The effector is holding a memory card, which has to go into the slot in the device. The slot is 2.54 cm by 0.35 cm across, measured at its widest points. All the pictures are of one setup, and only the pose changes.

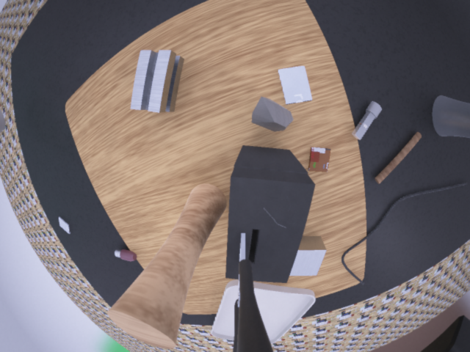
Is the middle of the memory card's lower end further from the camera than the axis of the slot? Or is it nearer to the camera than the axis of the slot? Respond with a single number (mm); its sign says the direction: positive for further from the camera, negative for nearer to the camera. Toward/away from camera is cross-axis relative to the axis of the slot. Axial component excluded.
1.3

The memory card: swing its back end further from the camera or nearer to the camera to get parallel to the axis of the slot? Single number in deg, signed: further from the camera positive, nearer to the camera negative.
-2

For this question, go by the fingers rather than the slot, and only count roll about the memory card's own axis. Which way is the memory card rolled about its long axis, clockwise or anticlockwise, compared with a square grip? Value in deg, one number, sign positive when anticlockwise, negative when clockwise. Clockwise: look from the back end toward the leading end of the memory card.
1

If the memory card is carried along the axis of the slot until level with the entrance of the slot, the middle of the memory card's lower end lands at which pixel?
(242, 248)

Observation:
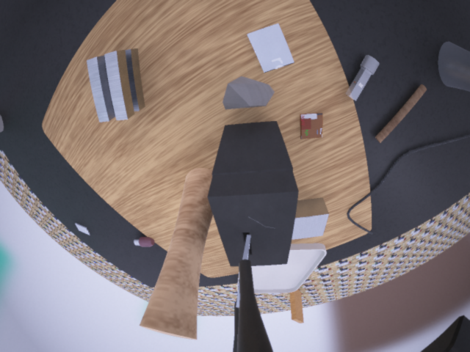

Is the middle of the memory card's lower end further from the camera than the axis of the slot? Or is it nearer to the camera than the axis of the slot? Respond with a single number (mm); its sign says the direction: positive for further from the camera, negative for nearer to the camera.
-2.2

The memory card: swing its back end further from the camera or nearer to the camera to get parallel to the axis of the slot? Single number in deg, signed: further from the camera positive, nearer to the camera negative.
20

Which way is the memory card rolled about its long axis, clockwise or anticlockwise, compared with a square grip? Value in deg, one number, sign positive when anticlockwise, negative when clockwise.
0

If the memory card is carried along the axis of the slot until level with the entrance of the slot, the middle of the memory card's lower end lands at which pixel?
(247, 243)

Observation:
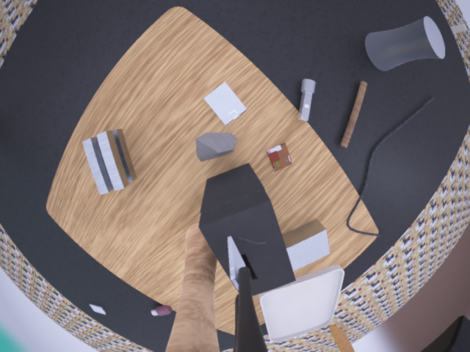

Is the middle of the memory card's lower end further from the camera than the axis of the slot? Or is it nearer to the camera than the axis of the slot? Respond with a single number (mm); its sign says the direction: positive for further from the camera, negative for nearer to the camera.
-18.1

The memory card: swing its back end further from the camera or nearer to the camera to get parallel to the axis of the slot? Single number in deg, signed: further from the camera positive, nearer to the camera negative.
0

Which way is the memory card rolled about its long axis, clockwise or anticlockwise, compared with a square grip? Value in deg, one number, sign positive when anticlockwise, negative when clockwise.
24

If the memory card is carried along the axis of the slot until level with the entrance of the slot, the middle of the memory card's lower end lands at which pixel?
(236, 249)

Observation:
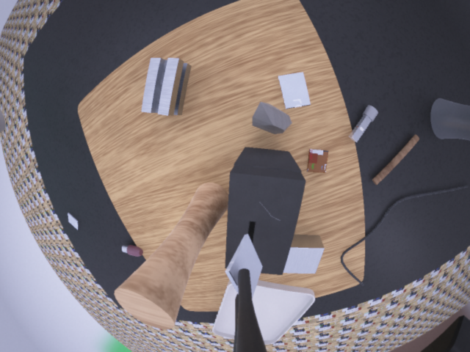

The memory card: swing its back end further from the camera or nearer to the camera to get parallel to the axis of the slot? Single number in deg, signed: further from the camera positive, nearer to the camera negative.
3

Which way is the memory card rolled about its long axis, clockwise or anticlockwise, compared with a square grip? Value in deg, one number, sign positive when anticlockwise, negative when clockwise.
28

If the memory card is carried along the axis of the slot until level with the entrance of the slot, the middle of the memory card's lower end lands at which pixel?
(255, 239)

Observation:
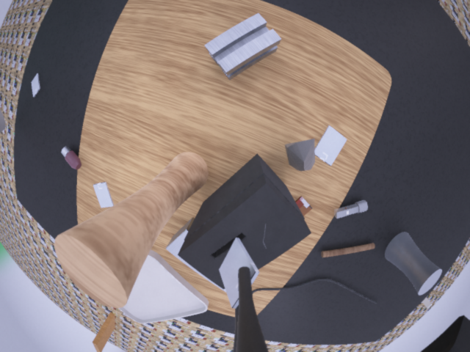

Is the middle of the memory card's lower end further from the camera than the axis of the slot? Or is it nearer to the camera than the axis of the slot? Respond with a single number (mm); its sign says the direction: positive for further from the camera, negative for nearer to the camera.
3.2

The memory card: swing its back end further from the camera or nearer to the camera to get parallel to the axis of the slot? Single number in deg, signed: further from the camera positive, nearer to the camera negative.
8

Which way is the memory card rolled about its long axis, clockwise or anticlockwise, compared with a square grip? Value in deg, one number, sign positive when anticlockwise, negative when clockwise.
-24

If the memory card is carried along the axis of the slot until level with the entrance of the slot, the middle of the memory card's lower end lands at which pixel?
(229, 251)

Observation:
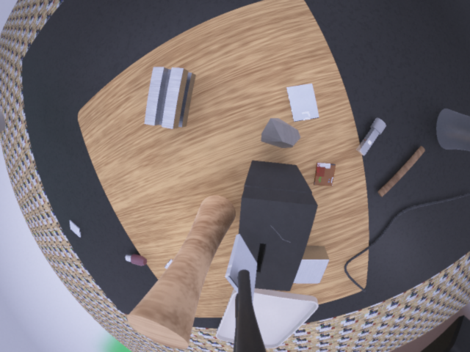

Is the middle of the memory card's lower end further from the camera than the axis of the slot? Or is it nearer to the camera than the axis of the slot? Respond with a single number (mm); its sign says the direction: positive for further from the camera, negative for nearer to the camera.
-11.7

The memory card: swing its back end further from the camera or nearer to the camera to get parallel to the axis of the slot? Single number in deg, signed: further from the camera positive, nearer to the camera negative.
0

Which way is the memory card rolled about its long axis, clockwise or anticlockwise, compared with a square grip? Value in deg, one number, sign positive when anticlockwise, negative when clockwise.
30

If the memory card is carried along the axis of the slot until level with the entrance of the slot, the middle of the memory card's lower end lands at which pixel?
(248, 244)

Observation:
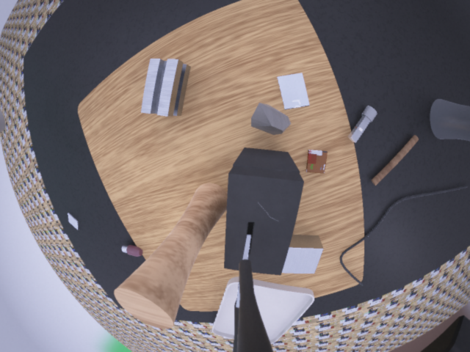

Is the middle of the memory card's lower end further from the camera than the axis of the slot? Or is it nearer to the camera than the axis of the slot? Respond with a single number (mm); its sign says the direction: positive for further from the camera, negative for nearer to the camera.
0.0

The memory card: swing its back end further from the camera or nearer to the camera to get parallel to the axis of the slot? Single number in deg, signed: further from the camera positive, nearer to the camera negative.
0

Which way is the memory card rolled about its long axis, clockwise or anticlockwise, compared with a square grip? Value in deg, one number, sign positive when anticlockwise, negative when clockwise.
0

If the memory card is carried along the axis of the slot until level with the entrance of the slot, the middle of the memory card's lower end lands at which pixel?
(248, 239)

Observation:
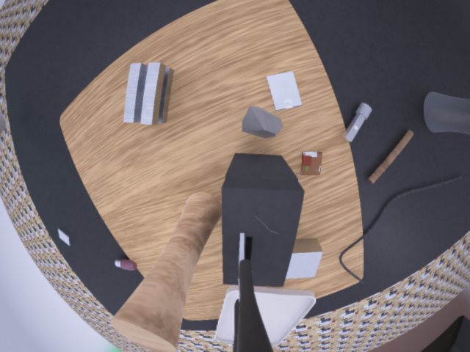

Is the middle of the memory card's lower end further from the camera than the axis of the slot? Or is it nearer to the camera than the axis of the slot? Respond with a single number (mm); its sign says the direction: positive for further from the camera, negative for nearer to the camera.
-4.3

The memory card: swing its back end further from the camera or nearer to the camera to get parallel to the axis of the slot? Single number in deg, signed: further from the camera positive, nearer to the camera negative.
-3

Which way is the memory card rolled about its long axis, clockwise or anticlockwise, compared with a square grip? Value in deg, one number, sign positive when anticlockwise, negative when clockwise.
5

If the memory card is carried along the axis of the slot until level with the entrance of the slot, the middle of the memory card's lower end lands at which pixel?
(242, 248)
